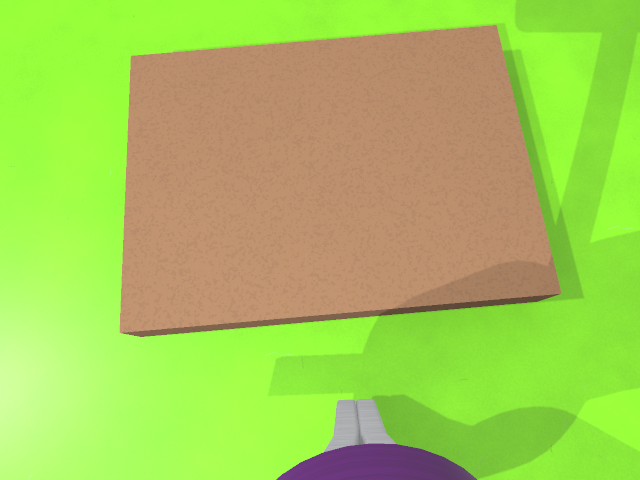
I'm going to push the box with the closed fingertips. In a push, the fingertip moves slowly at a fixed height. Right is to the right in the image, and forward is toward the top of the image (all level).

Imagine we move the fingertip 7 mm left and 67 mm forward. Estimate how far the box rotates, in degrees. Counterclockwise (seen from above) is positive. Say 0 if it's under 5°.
0
